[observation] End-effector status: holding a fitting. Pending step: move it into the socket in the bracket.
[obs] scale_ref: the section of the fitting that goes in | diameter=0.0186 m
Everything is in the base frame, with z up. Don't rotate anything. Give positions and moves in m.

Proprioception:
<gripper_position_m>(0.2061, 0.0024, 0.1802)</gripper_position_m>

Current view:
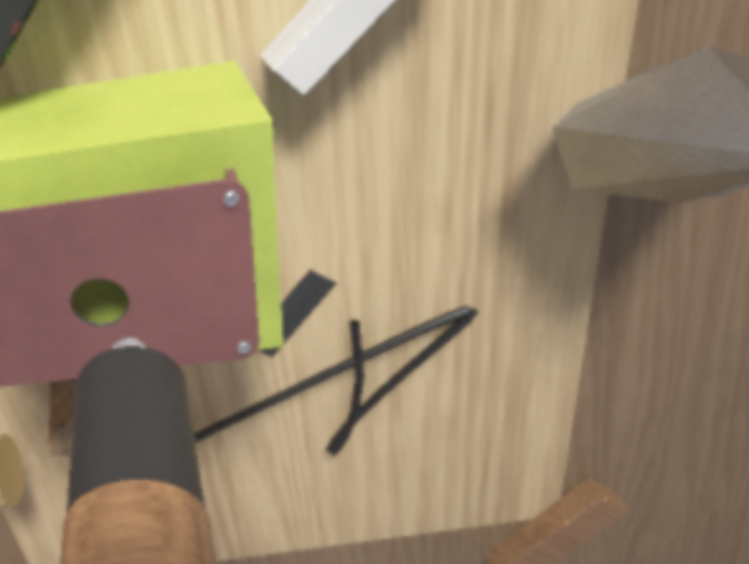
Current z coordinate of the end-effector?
0.1802 m
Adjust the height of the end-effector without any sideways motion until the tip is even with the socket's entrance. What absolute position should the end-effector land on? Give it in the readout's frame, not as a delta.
(0.2061, 0.0024, 0.1582)
